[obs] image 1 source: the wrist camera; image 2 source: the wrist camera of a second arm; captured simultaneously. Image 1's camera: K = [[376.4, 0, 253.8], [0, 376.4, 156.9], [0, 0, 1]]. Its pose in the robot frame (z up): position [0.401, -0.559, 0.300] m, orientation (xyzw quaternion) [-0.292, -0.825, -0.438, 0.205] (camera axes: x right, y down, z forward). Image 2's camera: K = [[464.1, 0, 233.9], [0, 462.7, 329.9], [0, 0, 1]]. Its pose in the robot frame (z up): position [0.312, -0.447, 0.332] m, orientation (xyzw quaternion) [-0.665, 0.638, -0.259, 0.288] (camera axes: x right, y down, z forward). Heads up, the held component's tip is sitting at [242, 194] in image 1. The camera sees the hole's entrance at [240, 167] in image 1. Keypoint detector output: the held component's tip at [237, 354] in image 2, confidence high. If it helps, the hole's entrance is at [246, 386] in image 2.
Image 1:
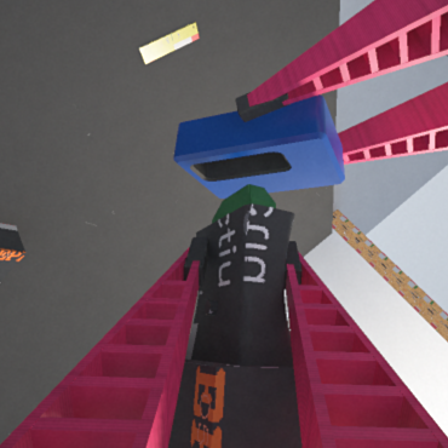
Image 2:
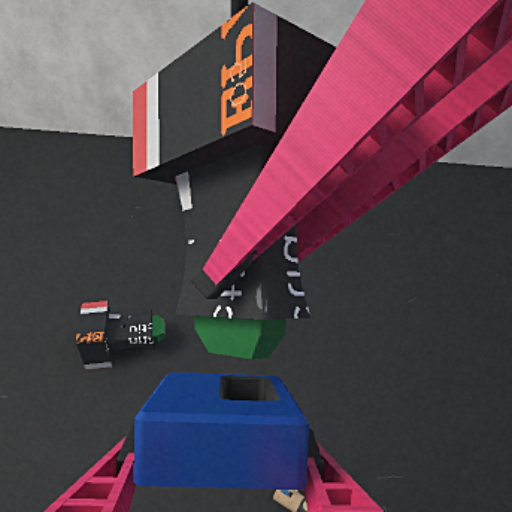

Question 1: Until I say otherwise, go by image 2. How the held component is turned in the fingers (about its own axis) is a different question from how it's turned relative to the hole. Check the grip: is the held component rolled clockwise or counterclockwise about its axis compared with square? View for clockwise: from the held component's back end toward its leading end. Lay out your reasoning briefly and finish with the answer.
Across its leading end, its midline runs from [228, 355] to [246, 354]
Square in the fingers, that would run from [233, 356] to [241, 353]
So it's rolled about 28° clockwise
So: clockwise

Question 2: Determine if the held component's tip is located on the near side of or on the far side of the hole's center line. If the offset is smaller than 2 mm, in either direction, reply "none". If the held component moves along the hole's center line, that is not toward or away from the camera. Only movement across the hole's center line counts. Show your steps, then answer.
Image 2: leading end at [237, 354], hole at [246, 386]
Image 1: leading end at [242, 194], hole at [240, 167]
Let g be the gap along the axis, d the offset away from image 2's camera, and s the offset to the right in image 2
s ≈ -3.0 mm
In image 2 it looks 9.0 mm out along the axis: 0.98 g + 0.19 d = 9.0
In image 1 it looks 1.4 mm across the axis (right is positive): -0.92 d - 0.39 s = 1.4
Solving: g = 9.2 mm, d = -0.2 mm
So: none

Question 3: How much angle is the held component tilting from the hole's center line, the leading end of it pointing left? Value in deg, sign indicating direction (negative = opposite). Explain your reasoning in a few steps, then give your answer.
Leading end at [237, 354]
50 mm back along its center line: [238, 177]
If it were straight, that would be at [243, 177]
The difference has a component of 5.2 px left
At about 3.58 px/mm, that's 5.2 / 3.58 = 1.5 mm
Its back end leans asin(1.5 / 50) = 2° that way, so its leading end points right
So: -2

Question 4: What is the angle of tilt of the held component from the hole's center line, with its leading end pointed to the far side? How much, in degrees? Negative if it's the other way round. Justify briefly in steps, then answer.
If it were straight, the held component would be seen about 83° from end-on
It's seen about 83° from end-on
Its back end leans 83 - 83 = 0°
So: 0

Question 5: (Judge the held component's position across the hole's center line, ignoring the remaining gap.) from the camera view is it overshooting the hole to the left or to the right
to the left

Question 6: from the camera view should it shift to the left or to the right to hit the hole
to the right

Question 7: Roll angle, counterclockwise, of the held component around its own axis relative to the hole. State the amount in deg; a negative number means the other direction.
38
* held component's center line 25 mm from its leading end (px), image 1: [239, 266]
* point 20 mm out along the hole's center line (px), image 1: [237, 220]
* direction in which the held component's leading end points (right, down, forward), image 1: [0.03, -0.89, 0.45]
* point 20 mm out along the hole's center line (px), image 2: [249, 317]
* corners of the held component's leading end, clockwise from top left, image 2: [207, 352], [225, 350], [269, 357], [251, 359]
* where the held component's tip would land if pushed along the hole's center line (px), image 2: [236, 386]
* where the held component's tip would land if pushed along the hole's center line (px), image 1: [243, 171]
